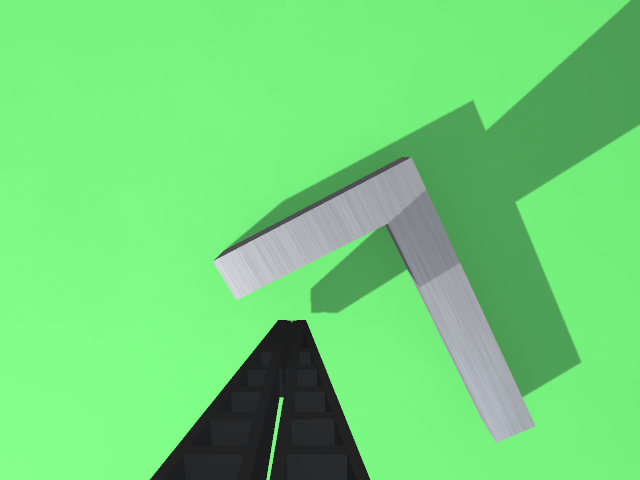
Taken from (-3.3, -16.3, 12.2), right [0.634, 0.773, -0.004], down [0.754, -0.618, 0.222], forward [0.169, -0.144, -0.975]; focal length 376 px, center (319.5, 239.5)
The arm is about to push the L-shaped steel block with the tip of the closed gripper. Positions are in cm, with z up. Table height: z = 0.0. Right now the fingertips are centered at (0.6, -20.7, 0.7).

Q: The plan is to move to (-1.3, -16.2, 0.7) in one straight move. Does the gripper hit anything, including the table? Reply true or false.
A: true

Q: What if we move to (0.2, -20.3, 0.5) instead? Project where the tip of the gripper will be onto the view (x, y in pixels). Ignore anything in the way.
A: (293, 314)
